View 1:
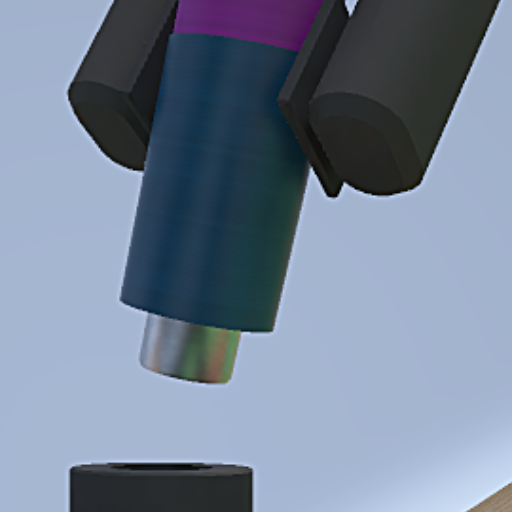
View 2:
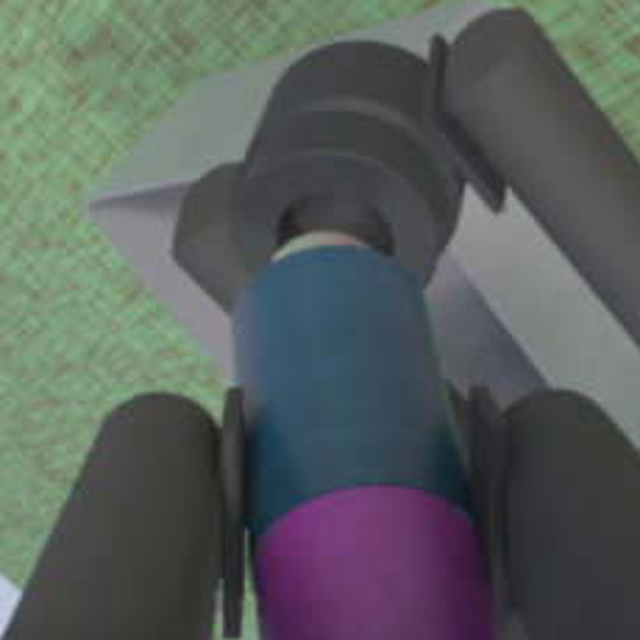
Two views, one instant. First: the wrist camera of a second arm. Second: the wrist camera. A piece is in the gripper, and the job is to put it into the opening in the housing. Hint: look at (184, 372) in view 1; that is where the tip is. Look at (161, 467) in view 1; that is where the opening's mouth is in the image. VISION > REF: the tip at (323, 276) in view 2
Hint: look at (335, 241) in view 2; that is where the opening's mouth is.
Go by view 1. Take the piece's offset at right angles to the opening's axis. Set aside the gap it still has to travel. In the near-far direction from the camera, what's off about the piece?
It's too far from the camera.

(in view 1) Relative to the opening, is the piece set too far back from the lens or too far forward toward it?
Too far back from the lens, 3.2 mm.

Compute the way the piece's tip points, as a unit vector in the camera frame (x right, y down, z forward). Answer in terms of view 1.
[-0.19, 0.95, 0.27]

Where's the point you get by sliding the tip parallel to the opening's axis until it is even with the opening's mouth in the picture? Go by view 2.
(342, 213)

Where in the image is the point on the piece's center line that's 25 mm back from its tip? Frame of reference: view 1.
(220, 201)

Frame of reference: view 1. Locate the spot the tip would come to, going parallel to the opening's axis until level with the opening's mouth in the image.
(183, 466)

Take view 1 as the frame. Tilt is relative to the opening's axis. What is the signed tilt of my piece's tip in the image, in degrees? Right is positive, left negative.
-11°

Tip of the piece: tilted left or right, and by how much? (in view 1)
Left by 11°

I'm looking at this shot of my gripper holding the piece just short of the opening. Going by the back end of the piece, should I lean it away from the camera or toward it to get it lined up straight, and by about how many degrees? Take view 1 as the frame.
Away from the camera, 11°

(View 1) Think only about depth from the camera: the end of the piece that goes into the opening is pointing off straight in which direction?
Away from the camera

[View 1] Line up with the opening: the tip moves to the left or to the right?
Left

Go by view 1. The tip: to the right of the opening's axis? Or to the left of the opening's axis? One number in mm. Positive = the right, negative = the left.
3.3

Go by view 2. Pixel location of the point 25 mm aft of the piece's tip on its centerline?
(344, 421)

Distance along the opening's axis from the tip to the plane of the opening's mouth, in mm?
13.9 mm

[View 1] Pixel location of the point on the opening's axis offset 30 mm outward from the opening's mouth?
(162, 259)

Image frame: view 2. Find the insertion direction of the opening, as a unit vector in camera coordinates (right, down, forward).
[0.17, -0.57, 0.80]

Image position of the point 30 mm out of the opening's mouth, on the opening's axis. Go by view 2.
(289, 389)
